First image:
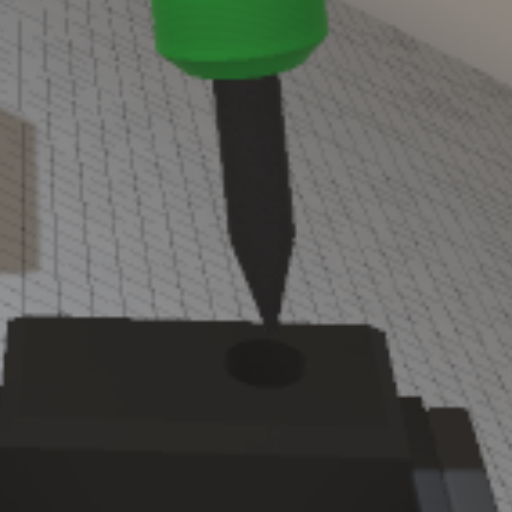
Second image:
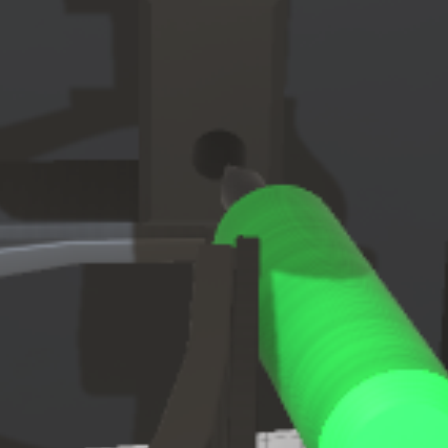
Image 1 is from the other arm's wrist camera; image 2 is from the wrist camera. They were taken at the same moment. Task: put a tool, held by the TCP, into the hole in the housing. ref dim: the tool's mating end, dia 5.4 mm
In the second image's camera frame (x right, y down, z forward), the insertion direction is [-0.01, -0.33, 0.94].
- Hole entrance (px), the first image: [265, 363]
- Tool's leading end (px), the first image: [271, 331]
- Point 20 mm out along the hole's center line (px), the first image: [281, 147]
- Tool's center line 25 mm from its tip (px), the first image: [241, 33]
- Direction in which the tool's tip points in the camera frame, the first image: [0.11, 0.98, 0.19]
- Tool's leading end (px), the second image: [228, 168]
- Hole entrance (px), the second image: [219, 155]
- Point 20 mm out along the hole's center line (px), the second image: [213, 241]
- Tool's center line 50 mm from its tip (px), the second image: [340, 351]
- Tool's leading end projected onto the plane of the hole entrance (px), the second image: [229, 159]
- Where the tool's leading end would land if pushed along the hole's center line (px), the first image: [270, 355]

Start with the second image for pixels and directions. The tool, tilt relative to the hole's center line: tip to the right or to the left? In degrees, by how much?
Left, 13 deg

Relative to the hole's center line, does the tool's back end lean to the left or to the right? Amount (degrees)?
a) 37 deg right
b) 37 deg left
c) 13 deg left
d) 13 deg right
d

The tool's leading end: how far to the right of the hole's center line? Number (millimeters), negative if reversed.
+1.2

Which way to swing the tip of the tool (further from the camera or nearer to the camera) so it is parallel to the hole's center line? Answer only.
Nearer

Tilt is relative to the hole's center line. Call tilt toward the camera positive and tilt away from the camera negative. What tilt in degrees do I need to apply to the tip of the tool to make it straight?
+9°

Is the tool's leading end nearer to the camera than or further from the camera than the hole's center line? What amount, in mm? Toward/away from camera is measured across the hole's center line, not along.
Further, 0.4 mm

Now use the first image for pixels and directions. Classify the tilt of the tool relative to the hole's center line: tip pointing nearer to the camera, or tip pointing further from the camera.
Nearer

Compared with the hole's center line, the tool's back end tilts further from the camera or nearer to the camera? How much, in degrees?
Further, 13 deg
